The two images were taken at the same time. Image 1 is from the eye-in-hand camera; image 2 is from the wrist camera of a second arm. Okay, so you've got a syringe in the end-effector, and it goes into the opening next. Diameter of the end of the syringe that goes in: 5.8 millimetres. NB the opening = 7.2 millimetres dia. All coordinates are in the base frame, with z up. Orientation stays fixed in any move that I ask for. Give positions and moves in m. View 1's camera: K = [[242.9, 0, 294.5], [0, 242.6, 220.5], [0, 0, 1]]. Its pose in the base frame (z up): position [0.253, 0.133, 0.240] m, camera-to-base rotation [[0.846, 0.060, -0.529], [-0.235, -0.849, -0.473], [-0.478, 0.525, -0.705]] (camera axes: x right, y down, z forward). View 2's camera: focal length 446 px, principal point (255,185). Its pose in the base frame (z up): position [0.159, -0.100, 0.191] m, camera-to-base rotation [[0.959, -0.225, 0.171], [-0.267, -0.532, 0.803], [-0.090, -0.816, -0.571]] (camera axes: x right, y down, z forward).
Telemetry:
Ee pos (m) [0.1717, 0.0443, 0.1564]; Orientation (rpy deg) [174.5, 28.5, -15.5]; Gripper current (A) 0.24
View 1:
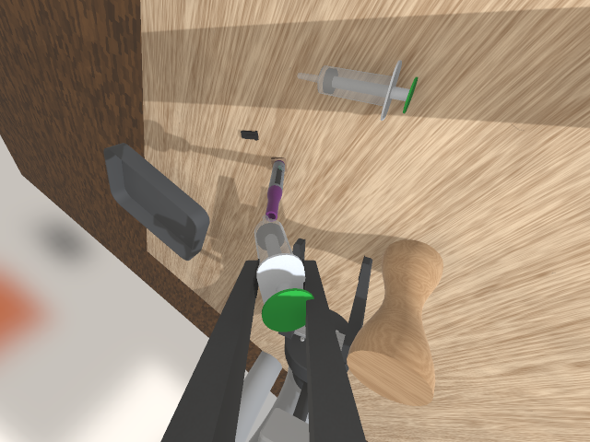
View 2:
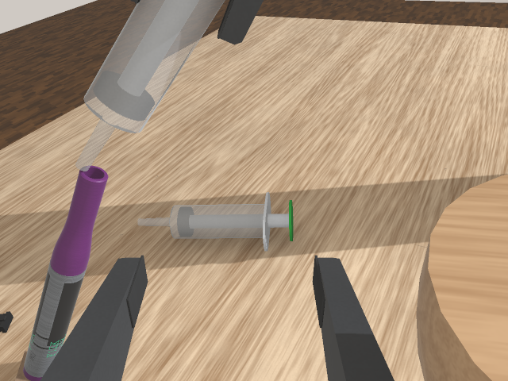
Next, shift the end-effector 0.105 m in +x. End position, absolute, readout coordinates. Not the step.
[0.2767, 0.0443, 0.1564]

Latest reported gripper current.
0.24 A
